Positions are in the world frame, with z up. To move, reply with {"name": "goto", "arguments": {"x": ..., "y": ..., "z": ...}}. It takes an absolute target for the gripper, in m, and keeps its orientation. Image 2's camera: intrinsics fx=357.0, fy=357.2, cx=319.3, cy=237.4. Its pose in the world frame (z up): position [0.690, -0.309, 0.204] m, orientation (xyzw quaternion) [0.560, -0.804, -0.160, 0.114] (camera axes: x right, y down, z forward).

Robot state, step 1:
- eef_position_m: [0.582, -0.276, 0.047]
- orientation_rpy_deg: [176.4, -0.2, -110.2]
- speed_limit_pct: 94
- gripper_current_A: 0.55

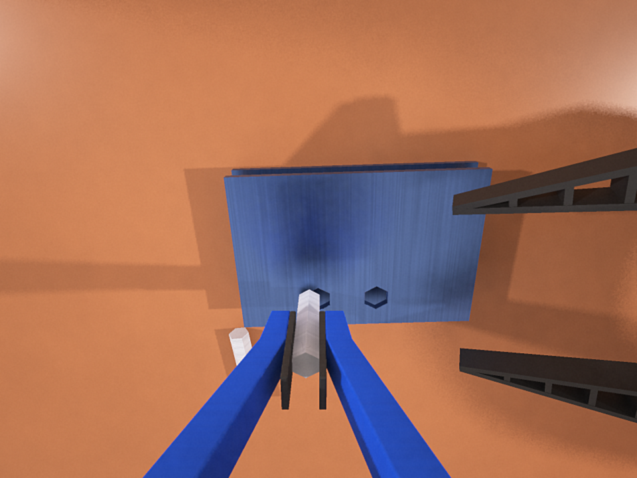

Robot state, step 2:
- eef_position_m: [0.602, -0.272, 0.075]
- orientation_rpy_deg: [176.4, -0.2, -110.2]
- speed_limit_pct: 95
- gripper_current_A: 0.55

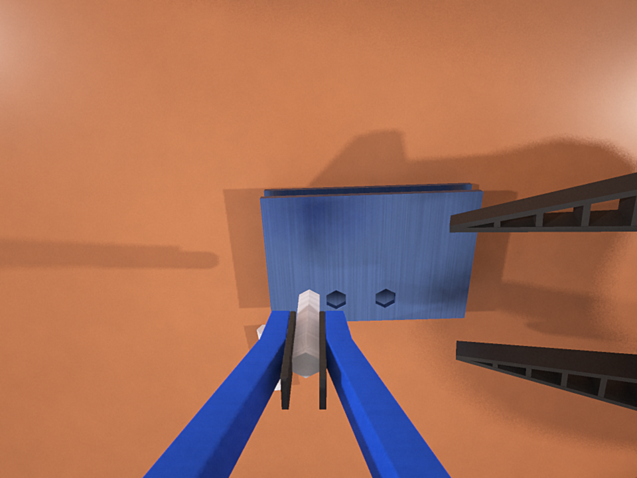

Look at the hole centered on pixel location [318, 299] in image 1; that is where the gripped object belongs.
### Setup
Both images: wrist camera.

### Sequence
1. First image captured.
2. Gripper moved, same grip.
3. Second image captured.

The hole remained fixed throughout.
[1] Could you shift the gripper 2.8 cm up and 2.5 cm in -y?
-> {"name": "goto", "arguments": {"x": 0.602, "y": -0.297, "z": 0.103}}
